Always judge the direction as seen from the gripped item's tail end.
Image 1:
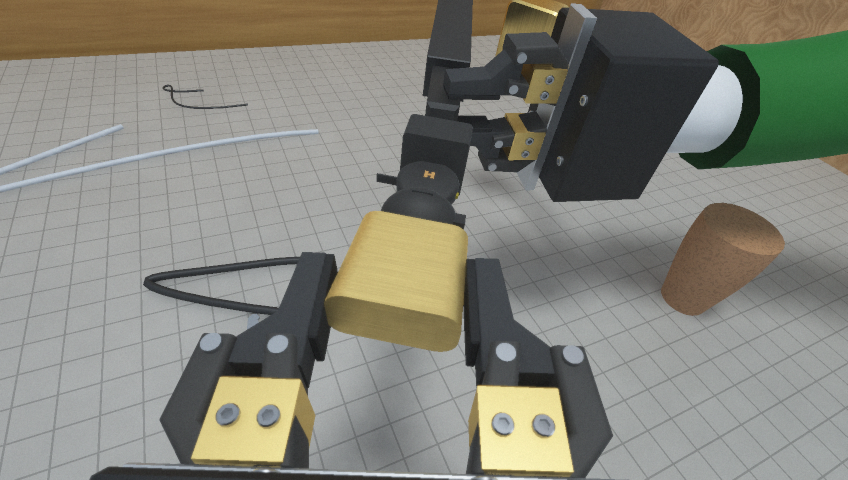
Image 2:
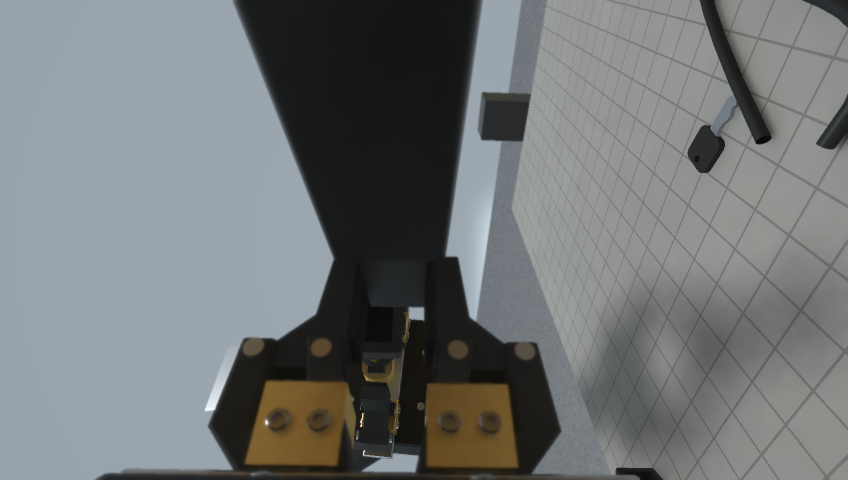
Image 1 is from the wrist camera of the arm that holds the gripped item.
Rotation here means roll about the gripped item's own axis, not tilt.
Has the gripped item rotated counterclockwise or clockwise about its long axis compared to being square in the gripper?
clockwise
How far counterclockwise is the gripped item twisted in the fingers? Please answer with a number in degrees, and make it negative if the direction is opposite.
-4.9
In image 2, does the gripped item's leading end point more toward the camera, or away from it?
toward
